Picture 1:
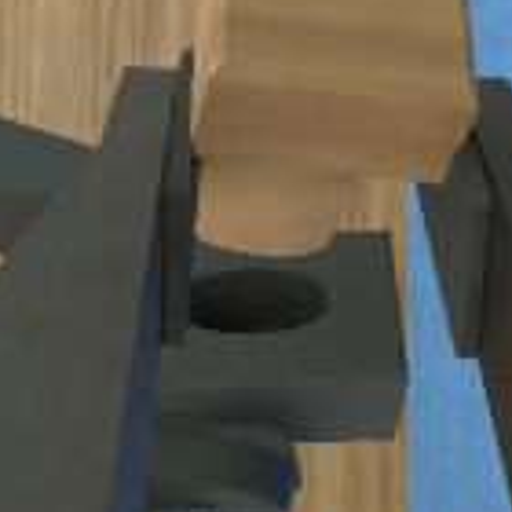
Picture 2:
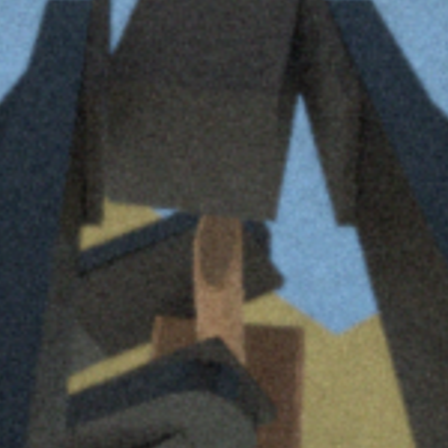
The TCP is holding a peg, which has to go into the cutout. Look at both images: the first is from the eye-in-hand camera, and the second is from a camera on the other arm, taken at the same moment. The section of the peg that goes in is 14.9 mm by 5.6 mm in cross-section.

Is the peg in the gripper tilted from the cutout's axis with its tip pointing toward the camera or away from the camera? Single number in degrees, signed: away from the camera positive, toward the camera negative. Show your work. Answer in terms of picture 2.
Tip at x=217, y=240
10 mm back along its center line: x=219, y=295
If it were straight, that would be at x=218, y=304
The difference has a component of 8.3 px away from the camera
At about 5.87 px/mm, that's 8.3 / 5.87 = 1.4 mm
Its back end leans asin(1.4 / 10) = 8° that way, so its tip points toward the camera
So: -8

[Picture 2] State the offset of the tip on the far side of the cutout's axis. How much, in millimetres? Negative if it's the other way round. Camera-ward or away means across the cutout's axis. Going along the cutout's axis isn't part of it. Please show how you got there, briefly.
Picture 2: tip at x=217, y=240, cutout at x=216, y=143
Picture 1: tip at x=257, y=232, cutout at x=253, y=299
Let g be the gap along the axis, d the offset away from picture 2's camera, and s the offset to the right in picture 2
s ≈ 0.0 mm
In picture 2 it looks 11.3 mm out along the axis: 0.81 g - 0.59 d = 11.3
In picture 1 it looks 0.0 mm across the axis (right is positive): 1.0 d + 0.06 s = 0.0
Solving: g = 14.0 mm, d = 0.0 mm
So: 0.0

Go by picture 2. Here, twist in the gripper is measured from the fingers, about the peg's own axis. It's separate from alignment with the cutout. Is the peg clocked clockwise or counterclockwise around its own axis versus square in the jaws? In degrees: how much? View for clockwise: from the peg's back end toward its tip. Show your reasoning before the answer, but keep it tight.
Across its tip, its midline runs from x=199, y=239 to x=235, y=241
Square in the fingers, that would run from x=199, y=239 to x=235, y=241
So it's rolled about 0°
So: 0°

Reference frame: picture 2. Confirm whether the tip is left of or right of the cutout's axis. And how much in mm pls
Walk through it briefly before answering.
Tip at x=217, y=240, cutout at x=216, y=143
Gap along the axis ≈ 14.1 mm
Pushed straight in, it lands at x=216, y=143
Its miss has a component of 0.4 px right
Scale that way ≈ 8.79 px/mm
Offset = 0.4 / 8.79 = 0.0 mm
So: 0.0 mm

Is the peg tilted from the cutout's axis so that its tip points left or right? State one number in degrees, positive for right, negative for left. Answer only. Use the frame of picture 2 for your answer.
-1
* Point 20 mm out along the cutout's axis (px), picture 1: x=259, y=202
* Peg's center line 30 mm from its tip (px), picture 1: x=318, y=55
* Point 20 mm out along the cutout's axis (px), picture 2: x=217, y=279
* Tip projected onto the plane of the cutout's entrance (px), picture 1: x=252, y=298

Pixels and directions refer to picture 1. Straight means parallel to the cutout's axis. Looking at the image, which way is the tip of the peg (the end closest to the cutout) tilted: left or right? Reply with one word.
left

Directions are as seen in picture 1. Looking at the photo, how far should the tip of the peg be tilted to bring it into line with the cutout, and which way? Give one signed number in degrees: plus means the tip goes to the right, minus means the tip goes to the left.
8°

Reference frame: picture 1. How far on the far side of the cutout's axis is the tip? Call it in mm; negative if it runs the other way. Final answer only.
0.0
